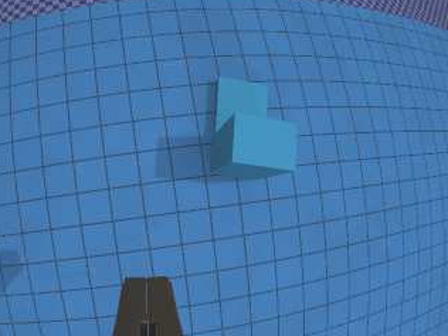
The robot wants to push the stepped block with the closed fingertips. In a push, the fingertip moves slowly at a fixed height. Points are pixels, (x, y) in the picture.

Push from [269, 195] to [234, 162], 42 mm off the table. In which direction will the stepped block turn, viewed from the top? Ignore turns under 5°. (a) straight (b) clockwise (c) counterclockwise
b
